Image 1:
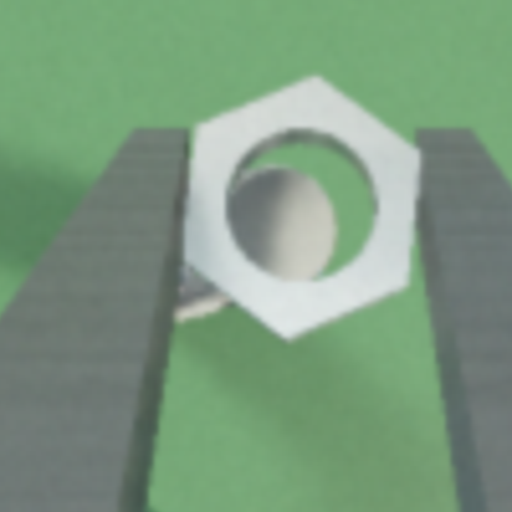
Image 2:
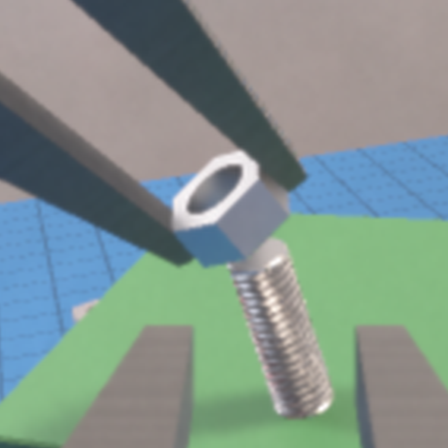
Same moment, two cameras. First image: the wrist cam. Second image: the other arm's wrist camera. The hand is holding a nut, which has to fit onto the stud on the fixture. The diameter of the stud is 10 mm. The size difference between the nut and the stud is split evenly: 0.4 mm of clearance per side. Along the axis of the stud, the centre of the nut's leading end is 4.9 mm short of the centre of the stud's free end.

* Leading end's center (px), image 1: (301, 217)
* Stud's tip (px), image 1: (279, 227)
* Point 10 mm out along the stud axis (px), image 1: (325, 212)
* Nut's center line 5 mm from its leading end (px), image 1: (301, 209)
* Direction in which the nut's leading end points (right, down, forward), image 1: [0.00, 0.28, 0.96]
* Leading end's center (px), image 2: (247, 226)
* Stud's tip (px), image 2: (256, 254)
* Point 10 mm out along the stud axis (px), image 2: (238, 199)
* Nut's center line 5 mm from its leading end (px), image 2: (228, 204)
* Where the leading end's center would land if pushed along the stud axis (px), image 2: (256, 253)
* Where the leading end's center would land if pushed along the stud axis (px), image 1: (279, 224)
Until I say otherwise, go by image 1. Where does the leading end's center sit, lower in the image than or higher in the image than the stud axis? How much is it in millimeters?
Higher, 0.2 mm
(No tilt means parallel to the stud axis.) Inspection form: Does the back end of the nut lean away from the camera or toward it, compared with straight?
The back end leans 19° toward the camera.
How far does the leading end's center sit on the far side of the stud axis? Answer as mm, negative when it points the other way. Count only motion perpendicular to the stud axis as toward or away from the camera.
0.1
